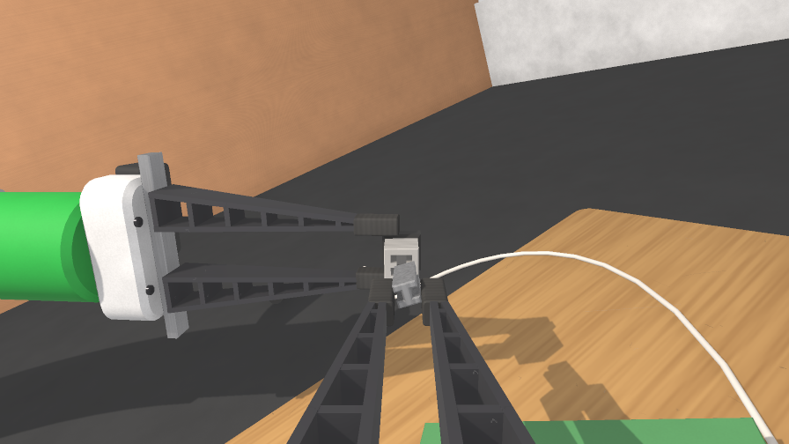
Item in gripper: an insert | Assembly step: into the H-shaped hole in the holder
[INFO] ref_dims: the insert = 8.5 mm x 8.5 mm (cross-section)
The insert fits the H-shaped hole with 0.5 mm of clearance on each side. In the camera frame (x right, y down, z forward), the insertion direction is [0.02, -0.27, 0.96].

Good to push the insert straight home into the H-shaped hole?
No. Swing the insert's tail end 7° away from the camera, pivoting on its tip. Turn it 16° clockwise, as seen from its tail end. Move the insert 2.4 mm left and 0.6 mm away from the camera. Then slide it straight in.
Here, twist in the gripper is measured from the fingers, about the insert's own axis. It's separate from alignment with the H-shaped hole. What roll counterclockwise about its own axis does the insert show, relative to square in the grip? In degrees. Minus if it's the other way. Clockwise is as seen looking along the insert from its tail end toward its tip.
16
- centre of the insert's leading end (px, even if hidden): (407, 272)
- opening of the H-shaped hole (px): (401, 265)
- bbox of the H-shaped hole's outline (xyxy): [390, 254, 412, 275]
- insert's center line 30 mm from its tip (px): (407, 294)
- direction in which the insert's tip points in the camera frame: [0.03, -0.14, 0.99]
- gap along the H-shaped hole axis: 10.4 mm
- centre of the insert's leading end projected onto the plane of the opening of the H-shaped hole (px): (406, 264)
